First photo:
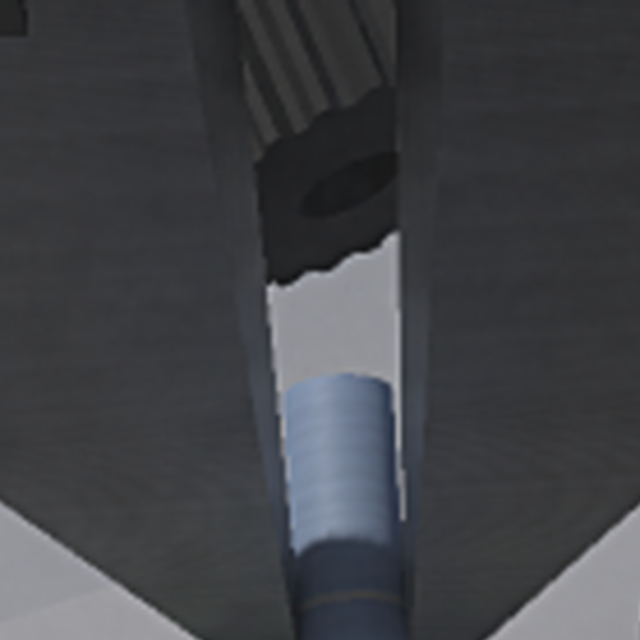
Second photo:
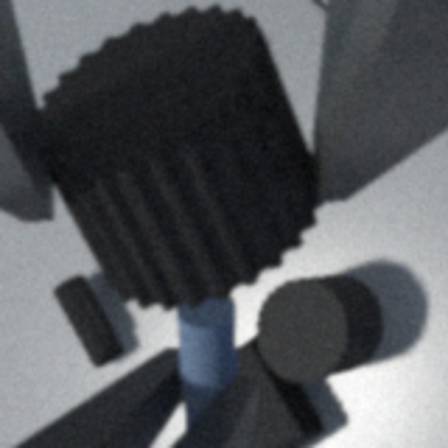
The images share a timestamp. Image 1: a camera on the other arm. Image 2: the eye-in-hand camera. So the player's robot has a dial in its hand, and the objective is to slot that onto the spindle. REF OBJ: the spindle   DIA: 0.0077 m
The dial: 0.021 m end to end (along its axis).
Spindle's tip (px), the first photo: (338, 395)
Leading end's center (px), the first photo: (350, 186)
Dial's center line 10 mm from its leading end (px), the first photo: (290, 47)
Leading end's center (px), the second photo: (213, 229)
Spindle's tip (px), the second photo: (206, 307)
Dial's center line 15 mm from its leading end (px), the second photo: (163, 125)
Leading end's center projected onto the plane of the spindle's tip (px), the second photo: (216, 313)
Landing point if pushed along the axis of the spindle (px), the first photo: (363, 392)
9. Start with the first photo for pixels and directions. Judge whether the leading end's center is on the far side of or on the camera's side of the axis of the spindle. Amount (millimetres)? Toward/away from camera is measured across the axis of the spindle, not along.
0.4 mm to the camera's side
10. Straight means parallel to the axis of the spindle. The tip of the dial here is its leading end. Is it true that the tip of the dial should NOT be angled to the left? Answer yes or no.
no
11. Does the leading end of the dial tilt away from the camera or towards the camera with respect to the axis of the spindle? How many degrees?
4° away
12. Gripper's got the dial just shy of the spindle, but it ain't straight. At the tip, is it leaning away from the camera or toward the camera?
Away
